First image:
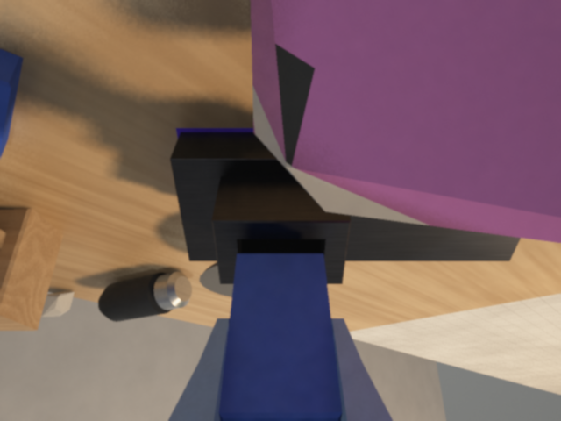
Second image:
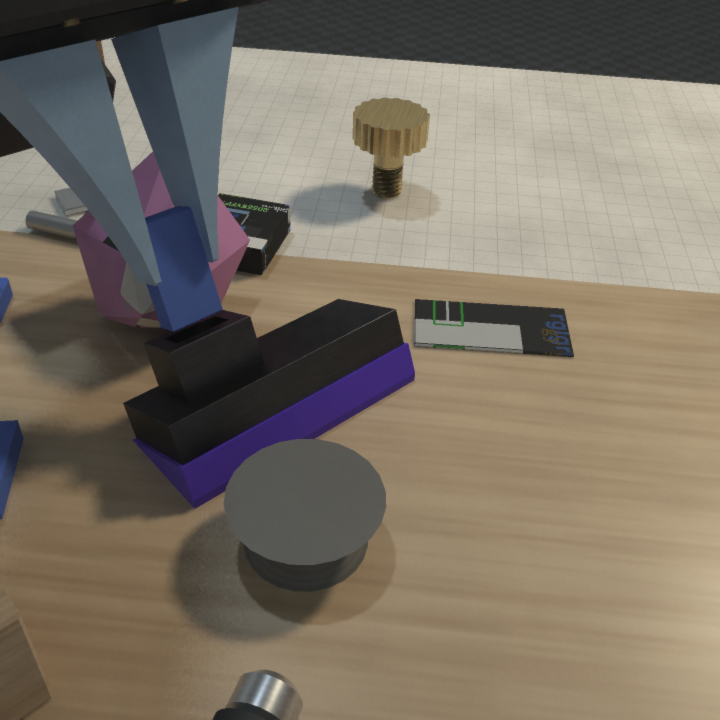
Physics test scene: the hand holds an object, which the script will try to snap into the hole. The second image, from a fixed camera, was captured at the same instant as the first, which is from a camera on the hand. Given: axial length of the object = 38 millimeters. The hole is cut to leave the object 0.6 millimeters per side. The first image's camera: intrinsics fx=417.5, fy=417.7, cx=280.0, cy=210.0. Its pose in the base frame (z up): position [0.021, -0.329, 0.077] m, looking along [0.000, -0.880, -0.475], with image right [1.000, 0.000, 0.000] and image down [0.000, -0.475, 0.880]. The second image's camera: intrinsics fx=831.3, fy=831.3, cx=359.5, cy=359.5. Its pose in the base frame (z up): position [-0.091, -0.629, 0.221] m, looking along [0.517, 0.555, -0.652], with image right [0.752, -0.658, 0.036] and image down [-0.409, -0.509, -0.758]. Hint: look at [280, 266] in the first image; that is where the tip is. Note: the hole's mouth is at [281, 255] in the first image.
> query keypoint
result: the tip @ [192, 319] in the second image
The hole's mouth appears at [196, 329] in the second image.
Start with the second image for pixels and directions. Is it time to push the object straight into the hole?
Yes. It's lined up and straight, so slide it straight in.
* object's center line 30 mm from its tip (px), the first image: [280, 385]
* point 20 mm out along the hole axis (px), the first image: [281, 323]
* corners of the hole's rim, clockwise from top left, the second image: [163, 339], [214, 315], [229, 319], [177, 343]
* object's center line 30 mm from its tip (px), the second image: [165, 237]
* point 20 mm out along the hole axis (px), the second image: [178, 275]
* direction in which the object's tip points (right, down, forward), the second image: [0.23, 0.90, 0.37]
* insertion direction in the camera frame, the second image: [0.23, 0.90, 0.38]
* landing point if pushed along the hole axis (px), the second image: [196, 329]
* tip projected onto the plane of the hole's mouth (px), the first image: [280, 255]
